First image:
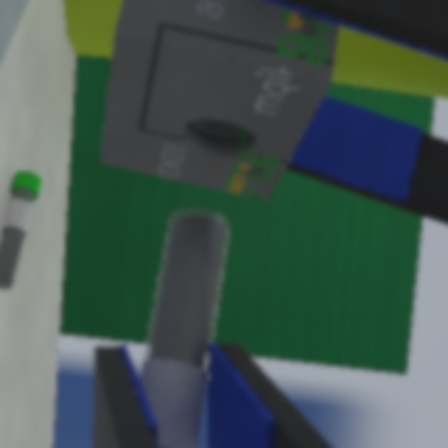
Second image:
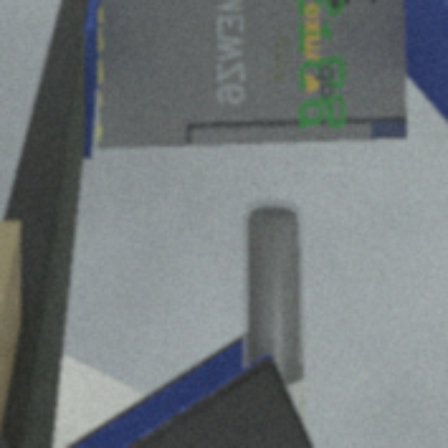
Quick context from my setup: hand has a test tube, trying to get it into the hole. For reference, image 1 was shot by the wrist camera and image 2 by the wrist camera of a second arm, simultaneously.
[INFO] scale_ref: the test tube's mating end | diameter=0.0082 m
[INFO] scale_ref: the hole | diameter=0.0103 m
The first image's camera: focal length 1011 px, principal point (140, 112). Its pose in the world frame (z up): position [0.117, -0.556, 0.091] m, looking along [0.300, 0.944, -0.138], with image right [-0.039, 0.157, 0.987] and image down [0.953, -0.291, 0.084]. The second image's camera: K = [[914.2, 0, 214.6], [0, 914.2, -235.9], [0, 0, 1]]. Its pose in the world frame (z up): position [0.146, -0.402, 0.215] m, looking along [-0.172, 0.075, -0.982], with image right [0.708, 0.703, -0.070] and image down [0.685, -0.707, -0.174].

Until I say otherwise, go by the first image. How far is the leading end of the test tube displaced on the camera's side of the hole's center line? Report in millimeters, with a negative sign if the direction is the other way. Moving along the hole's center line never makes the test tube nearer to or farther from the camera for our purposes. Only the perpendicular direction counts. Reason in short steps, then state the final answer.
The first image: tip at (200, 219), hole at (219, 139)
The second image: tip at (273, 208), hole at (262, 120)
Let g be the gap along the axis, d the offset away from the first image's camera, and s the offset to the right in the first image
s ≈ -0.4 mm
In the first image it looks 11.0 mm out along the axis: 0.9 g + 0.44 d = 11.0
In the second image it looks 1.3 mm across the axis (right is positive): 1.0 d + 0.08 s = 1.3
Solving: g = 11.6 mm, d = 1.3 mm
So: -1.3
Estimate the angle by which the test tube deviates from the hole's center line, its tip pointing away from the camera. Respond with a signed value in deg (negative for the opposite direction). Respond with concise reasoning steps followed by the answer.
Tip at (200, 219)
20 mm back along its center line: (175, 364)
If it were straight, that would be at (172, 364)
The difference has a component of 0.2 px towards the camera
At about 1.88 px/mm, that's 0.2 / 1.88 = 0.1 mm
Its rear end leans asin(0.1 / 20) = 0° that way
So: 0
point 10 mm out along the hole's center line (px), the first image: (206, 205)
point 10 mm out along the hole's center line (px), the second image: (263, 196)
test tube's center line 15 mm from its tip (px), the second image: (273, 325)
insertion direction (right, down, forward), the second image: [0.00, -0.99, 0.11]
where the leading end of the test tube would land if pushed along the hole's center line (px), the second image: (272, 119)
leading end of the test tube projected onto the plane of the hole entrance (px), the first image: (215, 143)
